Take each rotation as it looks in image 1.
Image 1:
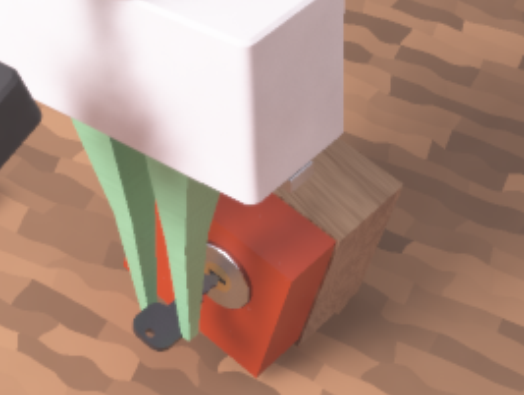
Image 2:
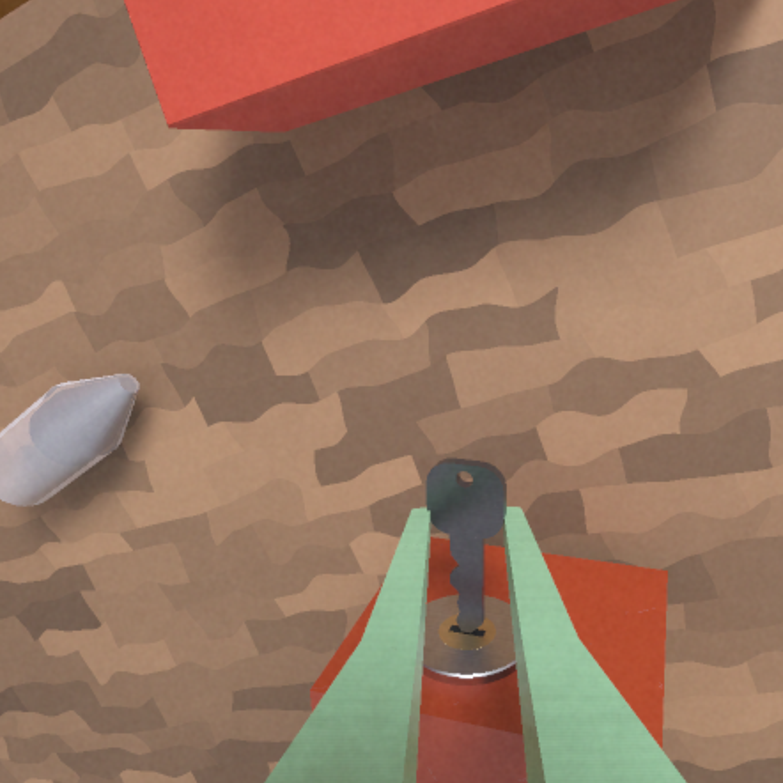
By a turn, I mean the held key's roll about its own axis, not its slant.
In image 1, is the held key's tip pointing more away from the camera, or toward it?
Away

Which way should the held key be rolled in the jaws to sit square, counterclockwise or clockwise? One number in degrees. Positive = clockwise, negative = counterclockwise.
-16.5

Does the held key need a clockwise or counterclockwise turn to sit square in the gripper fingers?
Counterclockwise
